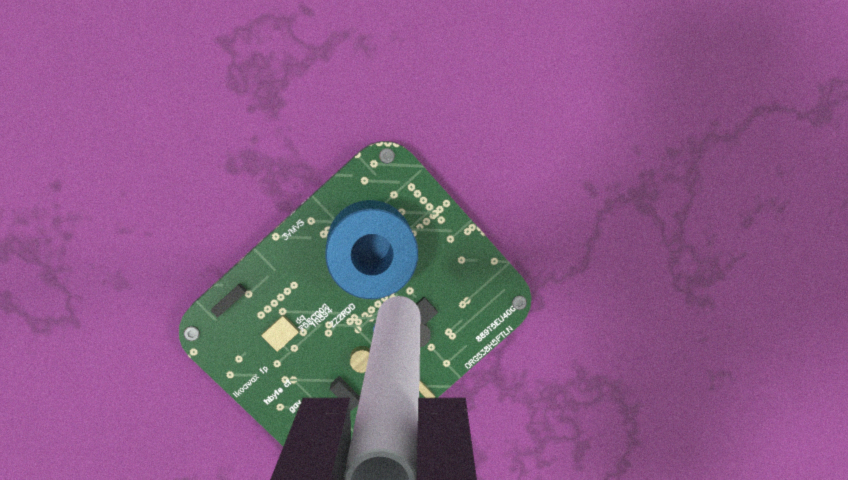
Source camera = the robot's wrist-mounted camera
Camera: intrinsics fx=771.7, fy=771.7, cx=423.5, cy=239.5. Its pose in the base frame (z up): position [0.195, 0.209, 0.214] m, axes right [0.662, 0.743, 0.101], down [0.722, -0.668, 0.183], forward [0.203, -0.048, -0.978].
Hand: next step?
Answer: Tilt the held pipe's rear end 6 deg to the right, pivoting on its tip. Move the held pipe 4.7 mm to the left and 7.8 mm toward the top of the picture. Then push it straight in.

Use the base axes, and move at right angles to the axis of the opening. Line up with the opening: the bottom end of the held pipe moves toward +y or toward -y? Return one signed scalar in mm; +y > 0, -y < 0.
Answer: +1.7

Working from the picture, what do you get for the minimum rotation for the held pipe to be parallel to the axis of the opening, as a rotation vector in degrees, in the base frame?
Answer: [-4, 4, 0]

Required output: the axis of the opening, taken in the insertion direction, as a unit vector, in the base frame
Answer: [0.00, 0.00, -1.00]

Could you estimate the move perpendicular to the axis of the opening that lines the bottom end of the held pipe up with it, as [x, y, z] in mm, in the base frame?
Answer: [-9.0, 1.7, 0.0]
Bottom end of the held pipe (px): [398, 316]
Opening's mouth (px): [372, 254]
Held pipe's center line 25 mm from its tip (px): [394, 355]
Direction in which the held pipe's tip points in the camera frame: [0.00, -0.19, 0.98]
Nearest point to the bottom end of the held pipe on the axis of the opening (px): [376, 282]
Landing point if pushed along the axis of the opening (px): [390, 284]
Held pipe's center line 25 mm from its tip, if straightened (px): [408, 354]
